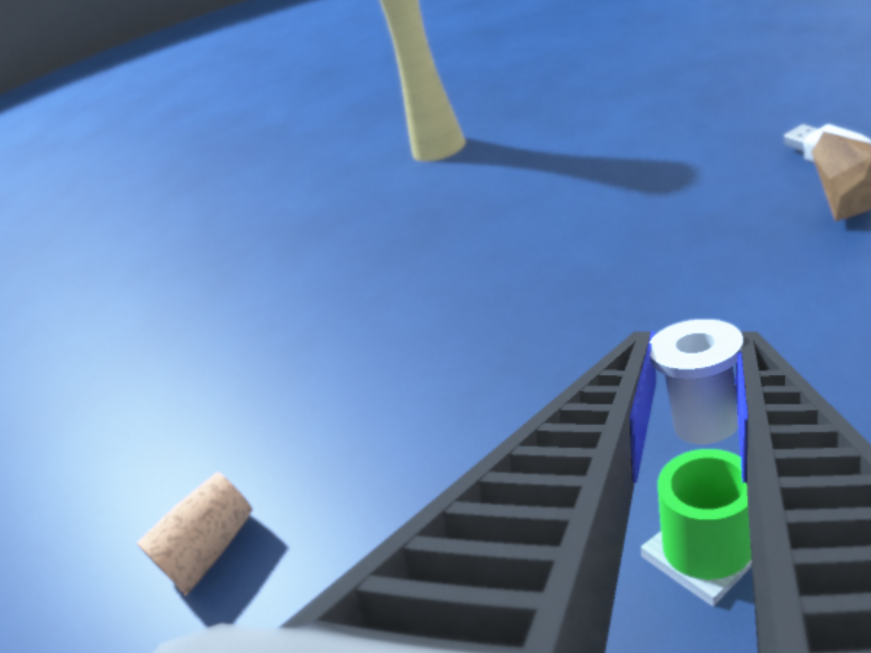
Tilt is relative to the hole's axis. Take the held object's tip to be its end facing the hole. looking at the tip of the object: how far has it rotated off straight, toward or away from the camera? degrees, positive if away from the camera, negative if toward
-4°
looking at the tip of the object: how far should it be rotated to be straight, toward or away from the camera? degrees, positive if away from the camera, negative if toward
+4°
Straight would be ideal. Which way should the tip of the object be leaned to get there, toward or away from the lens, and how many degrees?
Away from the lens, 4°
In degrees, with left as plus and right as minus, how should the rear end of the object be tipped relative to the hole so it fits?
-6°
